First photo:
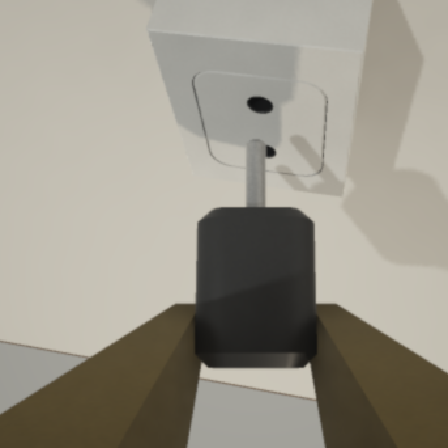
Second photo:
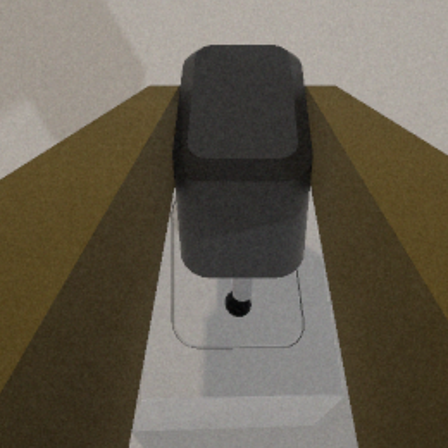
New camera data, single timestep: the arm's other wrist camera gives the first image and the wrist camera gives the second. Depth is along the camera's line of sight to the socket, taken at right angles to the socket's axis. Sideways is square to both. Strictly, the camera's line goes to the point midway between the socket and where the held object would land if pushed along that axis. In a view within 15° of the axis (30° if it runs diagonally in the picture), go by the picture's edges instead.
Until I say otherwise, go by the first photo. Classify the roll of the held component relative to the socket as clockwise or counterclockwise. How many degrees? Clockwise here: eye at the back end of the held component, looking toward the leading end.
5° clockwise

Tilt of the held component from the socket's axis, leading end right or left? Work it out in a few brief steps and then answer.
Leading end at [255, 158]
30 mm back along its center line: [255, 283]
If it were straight, that would be at [228, 274]
The difference has a component of 29.4 px right
At about 4.49 px/mm, that's 29.4 / 4.49 = 6.5 mm
Its back end leans asin(6.5 / 30) = 13° that way, so its leading end points left
So: left

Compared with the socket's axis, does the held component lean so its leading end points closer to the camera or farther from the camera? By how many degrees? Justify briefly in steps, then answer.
If it were straight, the held component would be seen about 58° from end-on
It's seen about 69° from end-on
Its back end leans 69 - 58 = 11° farther from the camera, so its leading end points closer to the camera
So: 11° closer

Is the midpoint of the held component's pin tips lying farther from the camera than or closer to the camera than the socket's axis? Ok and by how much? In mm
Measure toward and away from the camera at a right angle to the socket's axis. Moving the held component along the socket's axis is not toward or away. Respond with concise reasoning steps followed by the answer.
The first photo: leading end at [255, 158], socket at [262, 129]
The second photo: leading end at [242, 256], socket at [235, 264]
Let g be the gap along the axis, d the offset away from the first photo's camera, and s the offset to the right in the first photo
s ≈ 0.0 mm
In the first photo it looks 6.8 mm out along the axis: 0.82 g + 0.57 d = 6.8
In the second photo it looks 2.2 mm out along the axis: 0.45 g + 0.86 d - 0.24 s = 2.2
Solving: g = 10.2 mm, d = -2.8 mm
So: 2.8 mm closer
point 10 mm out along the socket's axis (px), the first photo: [254, 163]
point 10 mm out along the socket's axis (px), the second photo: [243, 246]
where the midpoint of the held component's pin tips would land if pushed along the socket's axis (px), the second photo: [233, 275]
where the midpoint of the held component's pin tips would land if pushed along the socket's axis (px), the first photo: [264, 123]
